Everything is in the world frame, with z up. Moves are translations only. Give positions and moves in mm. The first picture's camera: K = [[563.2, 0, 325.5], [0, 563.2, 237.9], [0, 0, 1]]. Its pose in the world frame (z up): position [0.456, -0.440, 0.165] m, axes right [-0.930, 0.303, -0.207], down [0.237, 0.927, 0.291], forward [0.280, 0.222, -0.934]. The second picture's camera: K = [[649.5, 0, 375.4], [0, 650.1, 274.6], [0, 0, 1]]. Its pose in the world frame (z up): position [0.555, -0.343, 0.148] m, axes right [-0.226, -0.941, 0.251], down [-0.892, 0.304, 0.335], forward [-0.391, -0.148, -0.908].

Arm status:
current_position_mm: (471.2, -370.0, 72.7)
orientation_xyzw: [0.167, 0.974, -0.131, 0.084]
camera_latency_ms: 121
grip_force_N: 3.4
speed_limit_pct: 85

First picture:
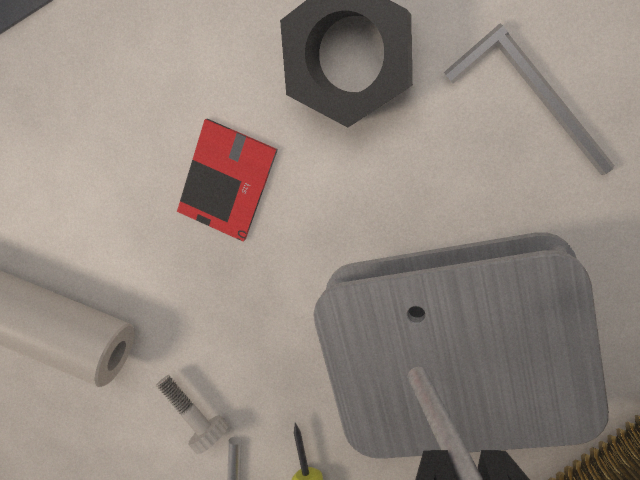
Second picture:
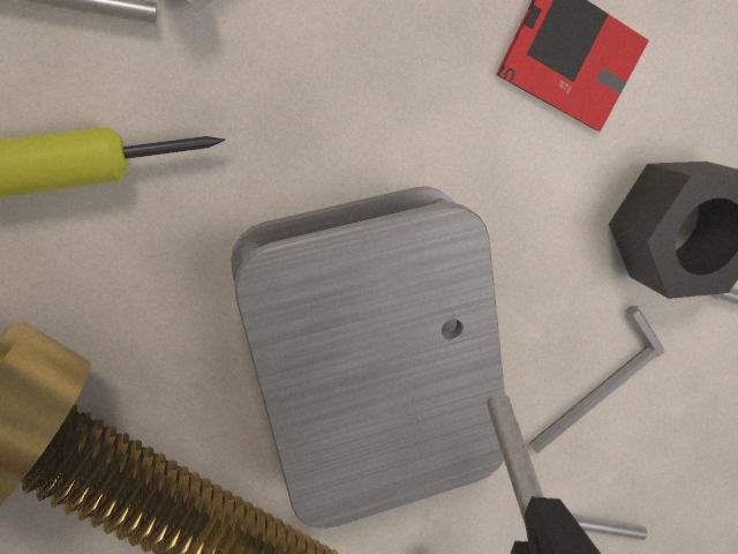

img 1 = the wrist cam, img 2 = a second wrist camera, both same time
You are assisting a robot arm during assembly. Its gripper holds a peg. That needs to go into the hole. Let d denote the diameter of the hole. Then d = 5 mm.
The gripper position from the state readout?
(471.2, -370.0, 72.7)

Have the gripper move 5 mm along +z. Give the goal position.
(471.2, -370.0, 77.7)
